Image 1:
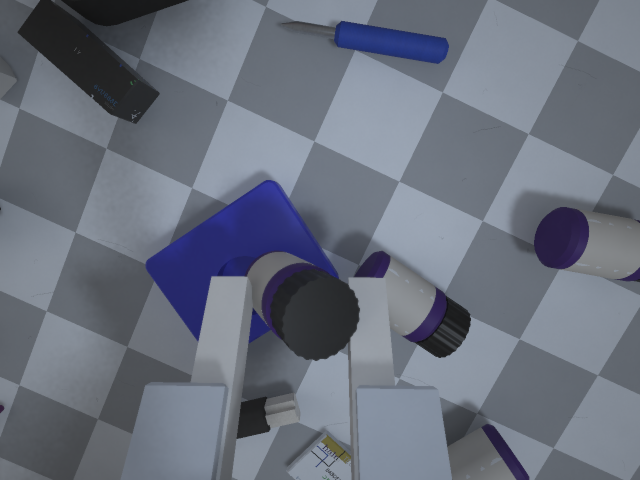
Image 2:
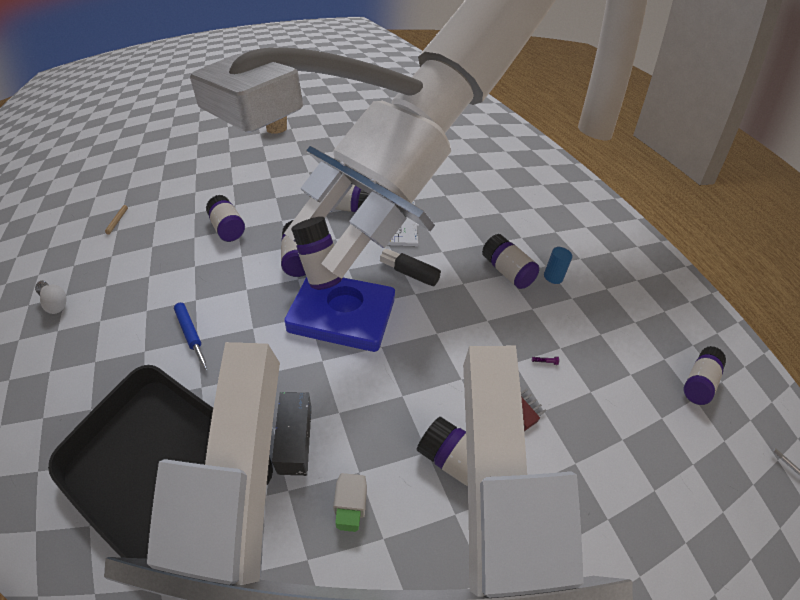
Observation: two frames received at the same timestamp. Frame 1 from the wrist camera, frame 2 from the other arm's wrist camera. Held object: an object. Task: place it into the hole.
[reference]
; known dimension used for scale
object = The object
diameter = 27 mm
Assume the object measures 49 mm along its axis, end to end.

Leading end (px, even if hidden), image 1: (273, 281)
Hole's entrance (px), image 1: (245, 286)
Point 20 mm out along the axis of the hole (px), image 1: (233, 299)
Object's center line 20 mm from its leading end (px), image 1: (289, 293)
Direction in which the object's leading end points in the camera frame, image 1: [-0.42, -0.12, 0.90]
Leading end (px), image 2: (327, 282)
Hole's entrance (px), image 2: (345, 298)
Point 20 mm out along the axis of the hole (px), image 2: (344, 279)
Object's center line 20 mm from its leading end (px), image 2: (319, 258)
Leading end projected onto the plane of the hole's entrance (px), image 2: (328, 291)
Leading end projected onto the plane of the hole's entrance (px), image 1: (277, 275)
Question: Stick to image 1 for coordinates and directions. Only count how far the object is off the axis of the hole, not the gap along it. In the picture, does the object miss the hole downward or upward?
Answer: It misses upward in the picture.
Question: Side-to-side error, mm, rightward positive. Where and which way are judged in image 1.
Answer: 14.5 mm
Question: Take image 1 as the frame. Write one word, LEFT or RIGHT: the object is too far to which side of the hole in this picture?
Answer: RIGHT
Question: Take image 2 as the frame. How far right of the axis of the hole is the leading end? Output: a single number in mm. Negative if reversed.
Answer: -12.8
